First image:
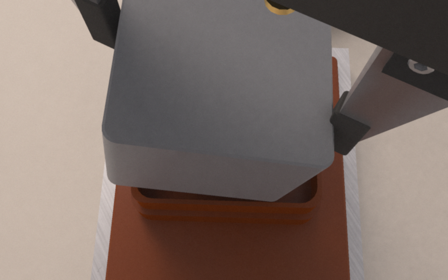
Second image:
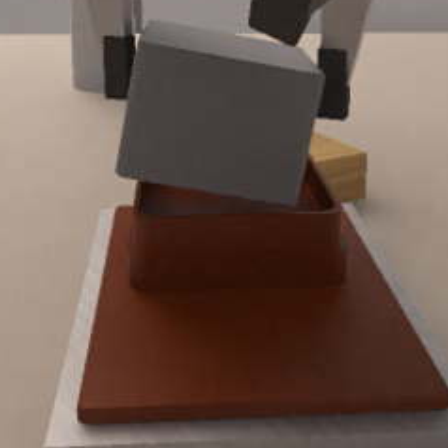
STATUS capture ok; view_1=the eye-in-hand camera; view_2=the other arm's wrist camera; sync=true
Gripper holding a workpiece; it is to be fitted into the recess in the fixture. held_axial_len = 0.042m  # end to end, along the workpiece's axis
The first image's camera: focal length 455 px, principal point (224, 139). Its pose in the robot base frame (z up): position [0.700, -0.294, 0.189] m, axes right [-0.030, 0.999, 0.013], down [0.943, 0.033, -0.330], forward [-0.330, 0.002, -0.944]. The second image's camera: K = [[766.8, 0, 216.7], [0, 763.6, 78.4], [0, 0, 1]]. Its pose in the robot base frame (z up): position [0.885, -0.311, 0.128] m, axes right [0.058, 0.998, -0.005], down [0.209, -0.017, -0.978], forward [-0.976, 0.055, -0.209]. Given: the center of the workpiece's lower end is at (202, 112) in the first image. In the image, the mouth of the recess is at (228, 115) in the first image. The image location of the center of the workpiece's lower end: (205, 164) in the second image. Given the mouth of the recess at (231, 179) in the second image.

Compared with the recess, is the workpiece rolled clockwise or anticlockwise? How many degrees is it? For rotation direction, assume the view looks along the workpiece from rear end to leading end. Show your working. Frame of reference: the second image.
Across its leading end, its midline runs from (124, 150) to (285, 178)
Matched to the recess, that would run from (123, 150) to (285, 177)
So it's rolled about 2° clockwise
So: Clockwise, 2°
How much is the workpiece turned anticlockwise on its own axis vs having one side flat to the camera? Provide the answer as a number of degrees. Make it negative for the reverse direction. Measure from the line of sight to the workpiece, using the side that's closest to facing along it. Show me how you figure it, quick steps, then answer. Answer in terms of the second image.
Across its leading end, its midline runs from (124, 150) to (285, 178)
Square to the camera, that would run from (124, 148) to (285, 180)
So it's rolled about 4° anticlockwise
So: 4
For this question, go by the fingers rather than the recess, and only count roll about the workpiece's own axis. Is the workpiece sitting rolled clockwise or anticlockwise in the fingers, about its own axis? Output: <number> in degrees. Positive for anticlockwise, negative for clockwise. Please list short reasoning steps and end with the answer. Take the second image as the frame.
Across its leading end, its midline runs from (124, 150) to (285, 178)
Square in the fingers, that would run from (133, 142) to (282, 188)
So it's rolled about 23° anticlockwise
So: 23
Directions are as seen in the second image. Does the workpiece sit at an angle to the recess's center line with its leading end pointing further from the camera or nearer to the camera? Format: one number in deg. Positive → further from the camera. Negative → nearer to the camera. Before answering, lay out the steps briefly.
If it were straight, the workpiece would be seen about 72° from end-on
It's seen about 73° from end-on
Its rear end leans 73 - 72 = 1° further from the camera, so its leading end points nearer to the camera
So: -1
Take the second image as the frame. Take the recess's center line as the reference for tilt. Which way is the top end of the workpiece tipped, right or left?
It's tipped right.
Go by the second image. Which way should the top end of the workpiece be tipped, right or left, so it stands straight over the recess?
It should be tipped left.
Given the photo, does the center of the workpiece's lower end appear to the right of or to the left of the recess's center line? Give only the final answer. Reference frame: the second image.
Left
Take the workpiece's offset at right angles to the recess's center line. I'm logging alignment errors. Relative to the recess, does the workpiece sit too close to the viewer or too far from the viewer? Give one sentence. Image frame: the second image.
It sits too close to the viewer.
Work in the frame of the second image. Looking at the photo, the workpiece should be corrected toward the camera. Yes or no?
No
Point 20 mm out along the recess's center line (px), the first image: (230, 91)
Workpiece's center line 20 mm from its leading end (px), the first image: (213, 87)
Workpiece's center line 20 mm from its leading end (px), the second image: (216, 107)
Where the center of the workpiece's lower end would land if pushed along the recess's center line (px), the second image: (205, 182)
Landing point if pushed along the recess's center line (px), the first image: (203, 119)
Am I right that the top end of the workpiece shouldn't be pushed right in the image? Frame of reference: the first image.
Yes
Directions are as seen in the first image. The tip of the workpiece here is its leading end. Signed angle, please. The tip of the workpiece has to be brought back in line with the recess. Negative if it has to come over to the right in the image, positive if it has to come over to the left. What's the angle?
-11°
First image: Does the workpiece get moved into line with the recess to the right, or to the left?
right
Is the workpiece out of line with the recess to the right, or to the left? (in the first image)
left
